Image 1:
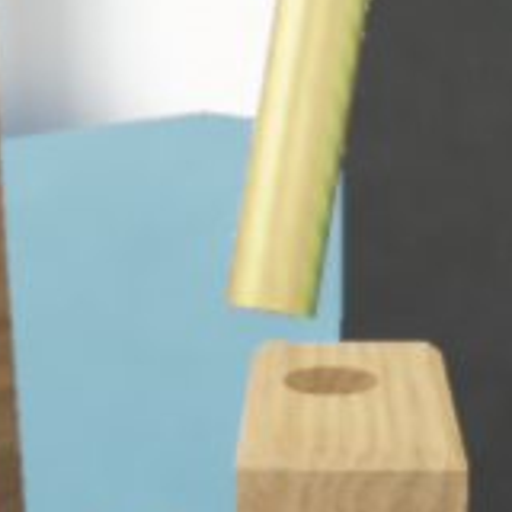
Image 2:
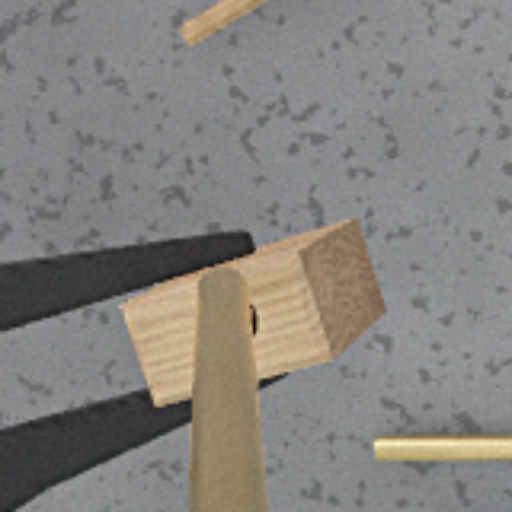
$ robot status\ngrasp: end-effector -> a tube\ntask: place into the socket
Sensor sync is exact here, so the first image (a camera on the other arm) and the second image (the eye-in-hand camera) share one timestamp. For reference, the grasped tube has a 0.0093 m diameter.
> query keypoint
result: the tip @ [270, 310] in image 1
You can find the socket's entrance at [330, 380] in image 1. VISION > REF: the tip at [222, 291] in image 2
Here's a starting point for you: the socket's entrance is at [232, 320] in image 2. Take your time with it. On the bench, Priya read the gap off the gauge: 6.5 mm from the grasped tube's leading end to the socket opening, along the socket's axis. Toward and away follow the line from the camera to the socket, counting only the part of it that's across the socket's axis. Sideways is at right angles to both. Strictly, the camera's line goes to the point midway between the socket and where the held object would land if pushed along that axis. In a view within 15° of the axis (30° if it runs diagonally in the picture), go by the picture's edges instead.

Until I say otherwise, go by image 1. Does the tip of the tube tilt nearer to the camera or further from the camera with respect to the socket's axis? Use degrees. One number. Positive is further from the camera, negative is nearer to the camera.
-17
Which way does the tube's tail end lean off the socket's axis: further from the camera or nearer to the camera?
Further
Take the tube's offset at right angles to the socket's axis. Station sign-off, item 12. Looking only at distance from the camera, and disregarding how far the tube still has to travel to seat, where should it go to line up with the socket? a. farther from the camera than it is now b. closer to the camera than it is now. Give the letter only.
b
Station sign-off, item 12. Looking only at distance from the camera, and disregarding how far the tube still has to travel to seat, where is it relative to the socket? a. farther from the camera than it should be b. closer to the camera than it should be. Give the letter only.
a
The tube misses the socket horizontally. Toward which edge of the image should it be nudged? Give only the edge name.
right
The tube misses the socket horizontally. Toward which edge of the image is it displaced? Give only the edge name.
left
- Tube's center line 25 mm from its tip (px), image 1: [310, 62]
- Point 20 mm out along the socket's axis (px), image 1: [332, 182]
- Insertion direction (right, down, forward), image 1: [0.00, 0.93, 0.36]
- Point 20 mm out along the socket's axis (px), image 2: [195, 344]
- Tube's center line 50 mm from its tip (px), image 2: [224, 376]
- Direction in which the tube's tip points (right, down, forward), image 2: [0.01, -0.31, 0.95]
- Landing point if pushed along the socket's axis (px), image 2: [233, 285]
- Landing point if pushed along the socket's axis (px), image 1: [270, 372]
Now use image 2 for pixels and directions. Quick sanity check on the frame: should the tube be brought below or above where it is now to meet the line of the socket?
Below
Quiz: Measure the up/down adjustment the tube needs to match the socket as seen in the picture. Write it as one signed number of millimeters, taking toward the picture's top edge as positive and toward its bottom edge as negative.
-5.4 mm
